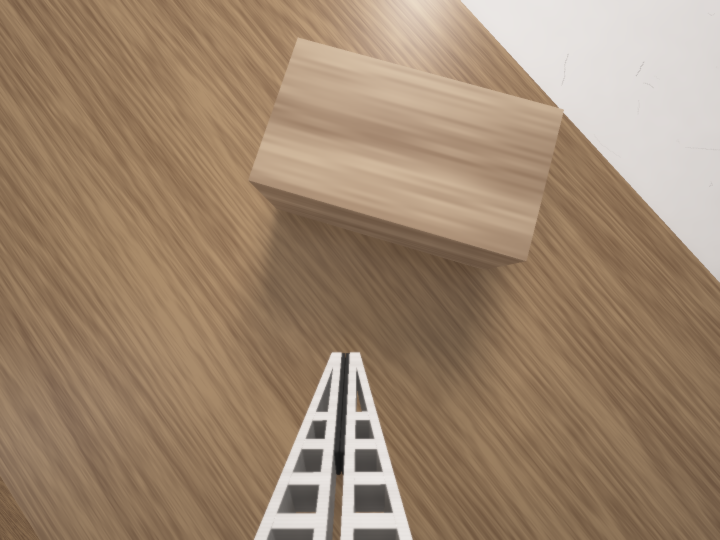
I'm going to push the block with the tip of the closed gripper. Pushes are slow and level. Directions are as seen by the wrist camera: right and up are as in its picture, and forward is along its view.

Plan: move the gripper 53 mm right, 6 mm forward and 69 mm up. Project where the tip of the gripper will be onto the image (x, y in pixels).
(484, 178)

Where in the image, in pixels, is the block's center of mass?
(400, 165)

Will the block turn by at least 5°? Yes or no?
Yes

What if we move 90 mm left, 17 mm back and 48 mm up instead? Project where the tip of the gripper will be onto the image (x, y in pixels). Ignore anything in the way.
(42, 225)

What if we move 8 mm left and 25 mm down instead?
(323, 433)

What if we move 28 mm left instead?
(270, 365)
